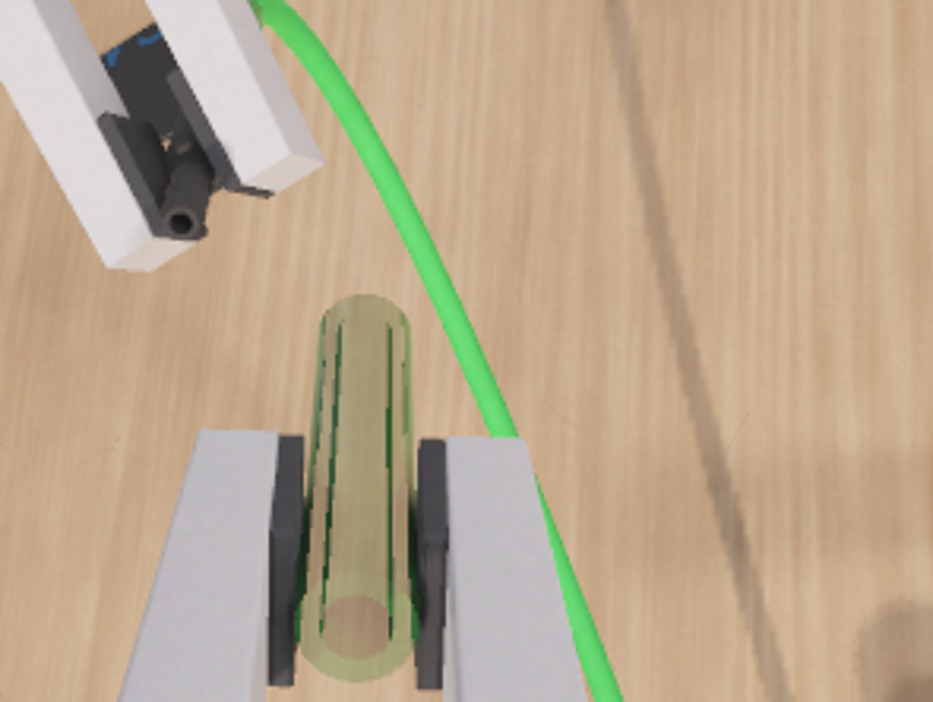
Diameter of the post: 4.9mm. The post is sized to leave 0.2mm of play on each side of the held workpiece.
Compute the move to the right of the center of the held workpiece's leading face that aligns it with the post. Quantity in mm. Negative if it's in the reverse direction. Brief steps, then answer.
Leading end at (364, 335), post at (181, 223)
Gap along the axis ≈ 21.3 mm
Pushed straight on, it lands at (367, 250)
Its miss has a component of 188.1 px to the right
Scale that way ≈ 9.43 px/mm
Offset = 188.1 / 9.43 = 19.9 mm
Answer: -19.9
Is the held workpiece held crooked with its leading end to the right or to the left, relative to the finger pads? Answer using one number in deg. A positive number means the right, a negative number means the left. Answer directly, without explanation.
0
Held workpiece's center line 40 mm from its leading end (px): (358, 555)
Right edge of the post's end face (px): (198, 226)
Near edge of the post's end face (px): (183, 207)
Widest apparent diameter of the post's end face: 36 px
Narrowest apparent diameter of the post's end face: 33 px
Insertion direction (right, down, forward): [0.01, -0.26, 0.96]
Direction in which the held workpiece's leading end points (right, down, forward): [0.01, -0.26, 0.96]
